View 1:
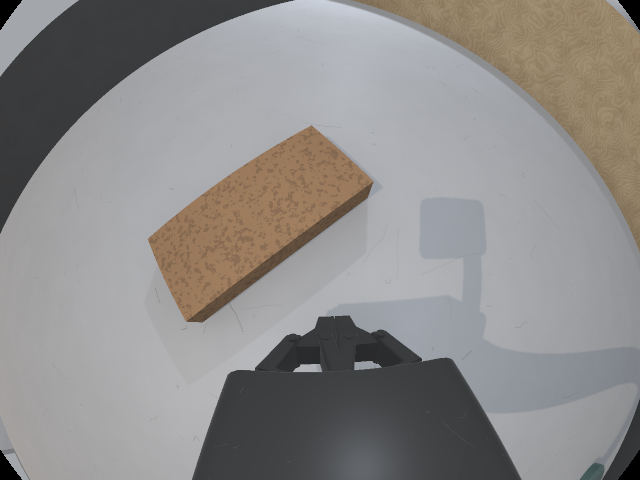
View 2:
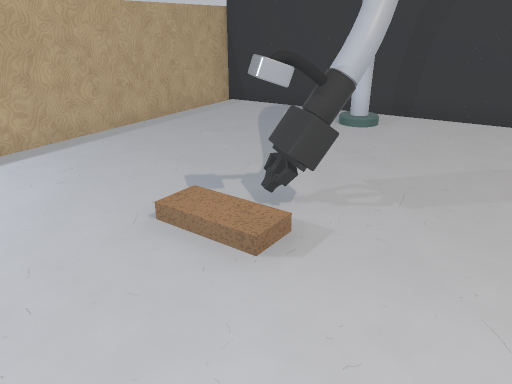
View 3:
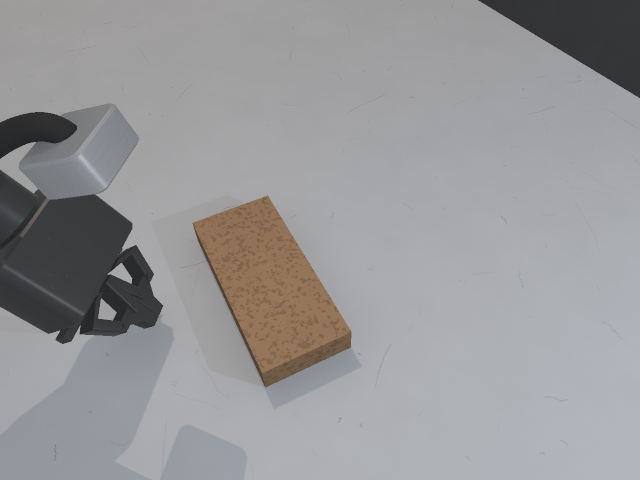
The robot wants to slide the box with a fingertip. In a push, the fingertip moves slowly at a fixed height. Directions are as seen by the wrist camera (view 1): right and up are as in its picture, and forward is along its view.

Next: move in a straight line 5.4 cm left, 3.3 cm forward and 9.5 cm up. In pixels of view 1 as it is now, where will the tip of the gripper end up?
(253, 168)

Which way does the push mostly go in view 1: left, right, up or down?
up

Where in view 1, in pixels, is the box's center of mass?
(255, 216)

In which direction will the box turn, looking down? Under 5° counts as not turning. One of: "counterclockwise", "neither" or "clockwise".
counterclockwise

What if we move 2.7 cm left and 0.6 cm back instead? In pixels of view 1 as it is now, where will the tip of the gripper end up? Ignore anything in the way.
(282, 327)

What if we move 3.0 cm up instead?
(334, 271)

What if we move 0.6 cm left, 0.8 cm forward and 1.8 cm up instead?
(323, 289)
